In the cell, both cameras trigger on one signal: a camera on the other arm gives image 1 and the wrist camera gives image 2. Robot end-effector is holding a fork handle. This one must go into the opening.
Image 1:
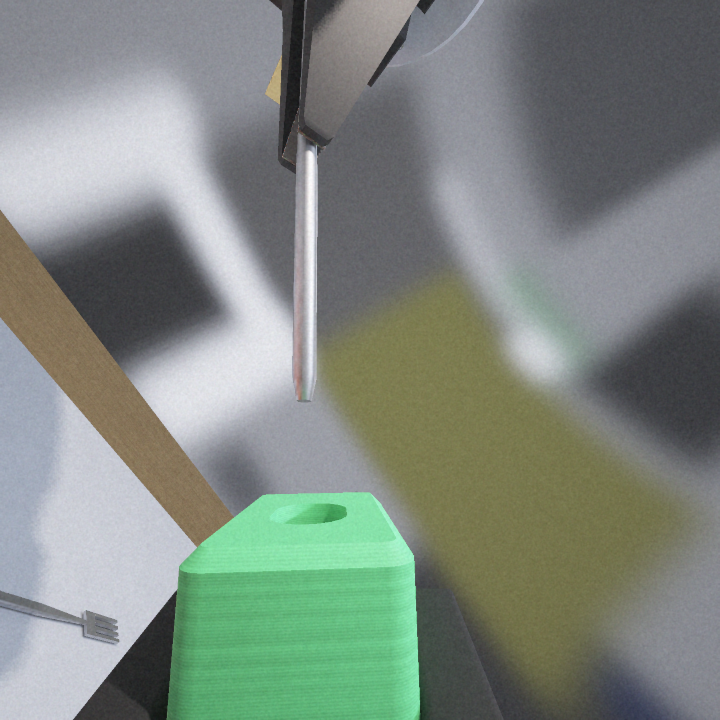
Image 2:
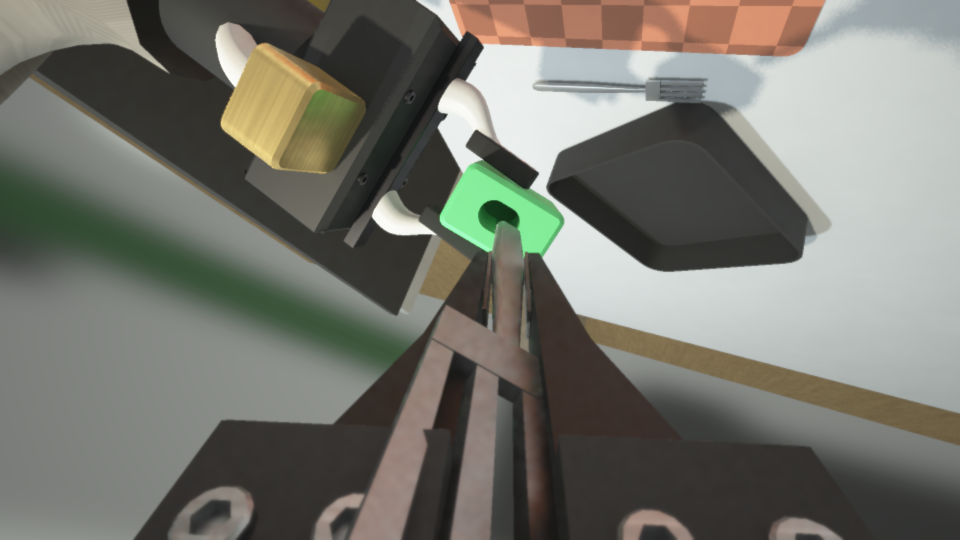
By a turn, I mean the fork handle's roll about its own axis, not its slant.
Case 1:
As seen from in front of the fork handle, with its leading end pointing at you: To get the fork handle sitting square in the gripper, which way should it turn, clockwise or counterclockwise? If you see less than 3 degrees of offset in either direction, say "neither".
clockwise

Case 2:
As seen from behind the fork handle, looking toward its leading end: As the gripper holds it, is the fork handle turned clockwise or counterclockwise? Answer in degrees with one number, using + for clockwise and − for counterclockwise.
+30

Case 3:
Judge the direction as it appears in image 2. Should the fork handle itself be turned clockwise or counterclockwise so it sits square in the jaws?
counterclockwise

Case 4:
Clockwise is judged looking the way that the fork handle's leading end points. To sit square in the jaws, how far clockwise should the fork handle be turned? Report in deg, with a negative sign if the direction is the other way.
-30
